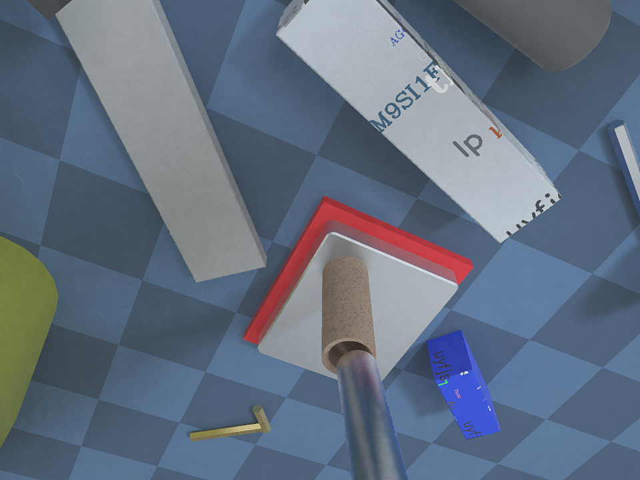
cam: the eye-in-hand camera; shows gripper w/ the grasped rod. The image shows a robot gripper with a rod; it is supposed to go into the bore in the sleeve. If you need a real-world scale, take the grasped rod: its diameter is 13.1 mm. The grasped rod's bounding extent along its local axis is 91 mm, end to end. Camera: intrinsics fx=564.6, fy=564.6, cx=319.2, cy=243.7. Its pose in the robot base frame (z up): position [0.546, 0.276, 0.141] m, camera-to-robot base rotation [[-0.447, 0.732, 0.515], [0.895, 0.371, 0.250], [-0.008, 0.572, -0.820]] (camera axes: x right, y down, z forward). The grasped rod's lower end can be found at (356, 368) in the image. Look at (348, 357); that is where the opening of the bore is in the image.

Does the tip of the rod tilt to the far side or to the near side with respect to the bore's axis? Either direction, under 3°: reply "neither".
far side

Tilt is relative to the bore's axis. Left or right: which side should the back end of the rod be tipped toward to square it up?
Left

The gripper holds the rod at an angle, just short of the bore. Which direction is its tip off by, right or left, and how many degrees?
Left, 4 degrees

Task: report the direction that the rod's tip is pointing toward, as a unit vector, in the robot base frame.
[0.29, 0.09, -0.95]

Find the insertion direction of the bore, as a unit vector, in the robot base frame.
[0.00, 0.00, -1.00]

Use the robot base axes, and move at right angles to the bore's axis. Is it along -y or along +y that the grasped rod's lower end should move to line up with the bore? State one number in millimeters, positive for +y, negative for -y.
-2.1
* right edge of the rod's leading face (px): (377, 366)
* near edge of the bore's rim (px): (348, 342)
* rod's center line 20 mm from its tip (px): (364, 404)
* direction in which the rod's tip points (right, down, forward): [-0.04, -0.31, 0.95]
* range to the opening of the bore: 18.7 cm
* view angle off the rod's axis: 31°
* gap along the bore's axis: 4.6 mm
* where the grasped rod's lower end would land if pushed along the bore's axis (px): (356, 357)
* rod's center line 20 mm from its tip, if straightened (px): (360, 420)
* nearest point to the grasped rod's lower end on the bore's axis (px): (349, 368)
